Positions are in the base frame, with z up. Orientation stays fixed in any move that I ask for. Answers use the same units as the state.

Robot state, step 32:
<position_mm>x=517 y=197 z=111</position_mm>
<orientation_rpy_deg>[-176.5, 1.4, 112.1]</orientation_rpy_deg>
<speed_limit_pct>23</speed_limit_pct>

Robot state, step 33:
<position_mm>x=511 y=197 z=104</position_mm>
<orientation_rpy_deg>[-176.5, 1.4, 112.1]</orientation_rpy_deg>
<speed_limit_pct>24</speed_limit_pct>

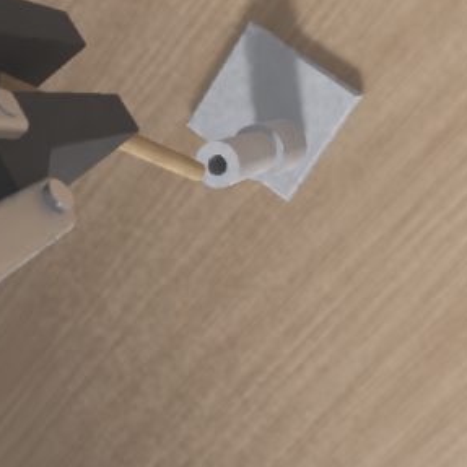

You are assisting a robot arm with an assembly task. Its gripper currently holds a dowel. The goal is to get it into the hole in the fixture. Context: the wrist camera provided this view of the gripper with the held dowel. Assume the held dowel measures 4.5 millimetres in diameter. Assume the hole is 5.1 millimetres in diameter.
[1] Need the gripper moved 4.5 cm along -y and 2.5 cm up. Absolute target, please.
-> x=511 y=152 z=129
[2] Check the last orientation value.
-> [-176.5, 1.4, 112.1]
